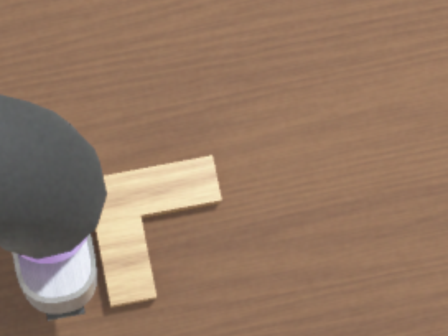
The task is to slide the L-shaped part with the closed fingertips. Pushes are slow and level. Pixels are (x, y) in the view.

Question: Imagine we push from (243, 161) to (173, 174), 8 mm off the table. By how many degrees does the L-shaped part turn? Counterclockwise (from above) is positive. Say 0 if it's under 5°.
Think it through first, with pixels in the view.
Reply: In the view, it goes mostly left.
The center of mass is at (142, 218).
The push's line passes above the center of mass.
Pushing left, above the center of mass, turns it counterclockwise.
Answer: 11
